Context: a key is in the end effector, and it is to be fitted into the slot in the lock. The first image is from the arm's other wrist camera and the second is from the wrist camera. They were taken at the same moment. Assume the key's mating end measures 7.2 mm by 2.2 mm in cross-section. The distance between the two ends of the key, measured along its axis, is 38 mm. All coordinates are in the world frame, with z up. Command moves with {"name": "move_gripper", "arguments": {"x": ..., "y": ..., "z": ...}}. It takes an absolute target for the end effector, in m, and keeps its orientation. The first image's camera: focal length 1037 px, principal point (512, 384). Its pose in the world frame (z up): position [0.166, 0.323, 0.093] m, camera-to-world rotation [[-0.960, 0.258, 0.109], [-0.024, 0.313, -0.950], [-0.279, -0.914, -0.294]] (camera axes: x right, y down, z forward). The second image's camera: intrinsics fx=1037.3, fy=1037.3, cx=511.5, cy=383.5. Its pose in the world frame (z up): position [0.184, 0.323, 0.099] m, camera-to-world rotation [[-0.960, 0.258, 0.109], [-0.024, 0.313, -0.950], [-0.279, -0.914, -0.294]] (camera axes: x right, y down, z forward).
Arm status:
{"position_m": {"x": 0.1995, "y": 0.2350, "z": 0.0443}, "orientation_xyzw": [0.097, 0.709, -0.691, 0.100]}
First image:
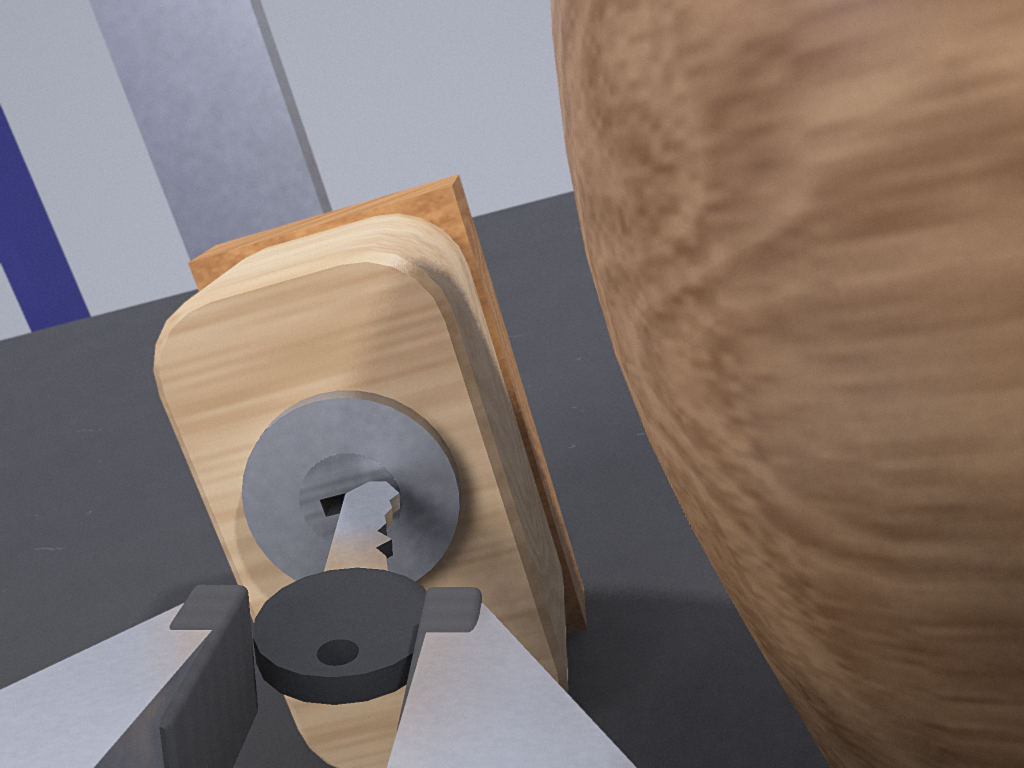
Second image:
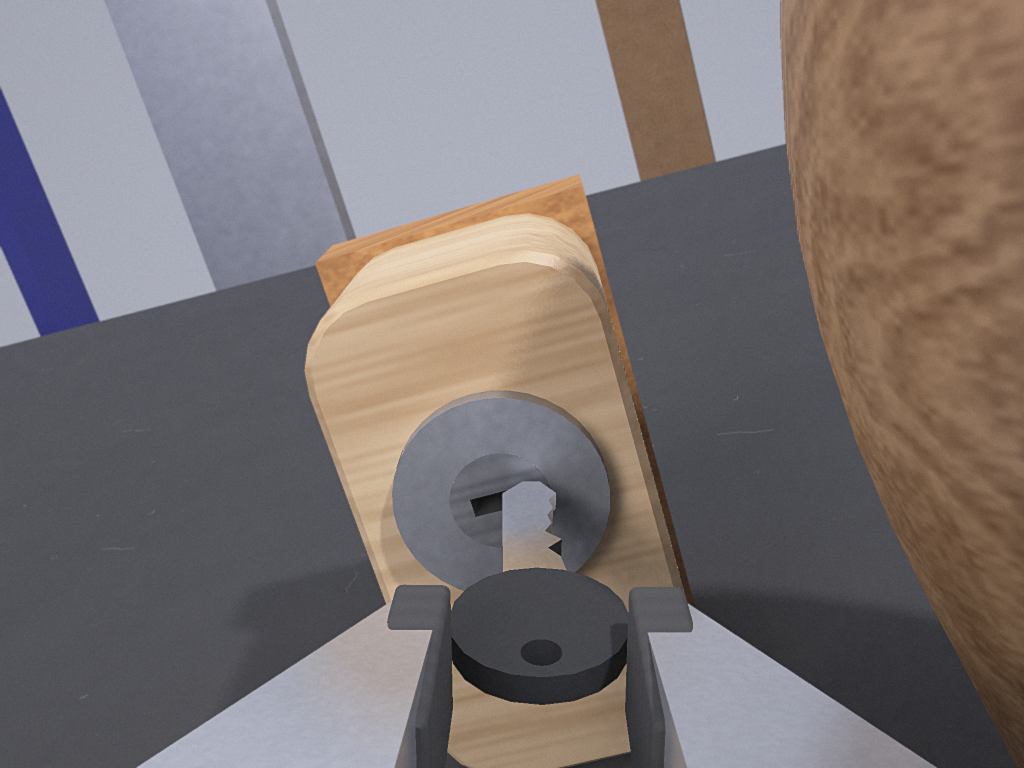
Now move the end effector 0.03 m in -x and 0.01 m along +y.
{"name": "move_gripper", "arguments": {"x": 0.1695, "y": 0.2450, "z": 0.0443}}
